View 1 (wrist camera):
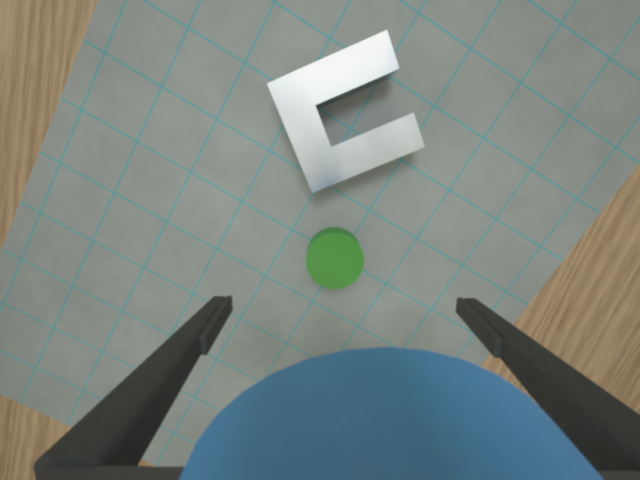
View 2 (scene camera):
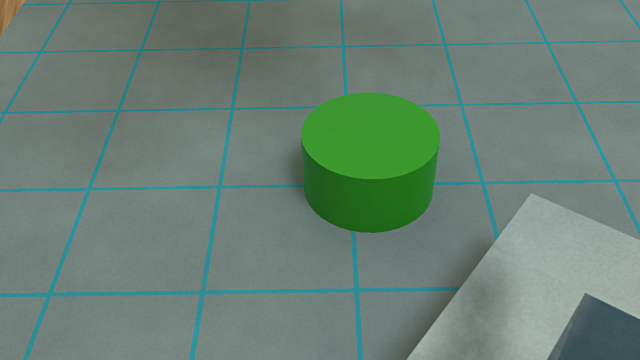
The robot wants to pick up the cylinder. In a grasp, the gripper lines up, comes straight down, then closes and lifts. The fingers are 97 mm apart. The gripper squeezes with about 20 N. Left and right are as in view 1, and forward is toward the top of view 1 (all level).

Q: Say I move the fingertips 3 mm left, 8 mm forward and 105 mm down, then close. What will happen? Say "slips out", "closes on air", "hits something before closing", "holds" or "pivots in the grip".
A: slips out

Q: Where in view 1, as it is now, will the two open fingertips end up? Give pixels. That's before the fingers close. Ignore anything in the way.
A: [264, 233] and [399, 234]

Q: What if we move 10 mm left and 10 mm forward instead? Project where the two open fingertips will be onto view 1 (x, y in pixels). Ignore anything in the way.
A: [208, 280] and [434, 282]

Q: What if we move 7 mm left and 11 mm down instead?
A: [223, 293] and [432, 295]

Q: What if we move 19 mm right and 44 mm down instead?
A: [286, 270] and [460, 271]

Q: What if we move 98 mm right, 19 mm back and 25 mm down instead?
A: [438, 317] and [627, 319]

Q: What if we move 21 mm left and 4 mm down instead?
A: [187, 298] and [404, 300]

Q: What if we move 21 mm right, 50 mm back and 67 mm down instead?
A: [294, 333] and [444, 334]

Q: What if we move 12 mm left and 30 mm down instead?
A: [224, 279] and [411, 280]

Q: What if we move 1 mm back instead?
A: [232, 305] and [455, 307]
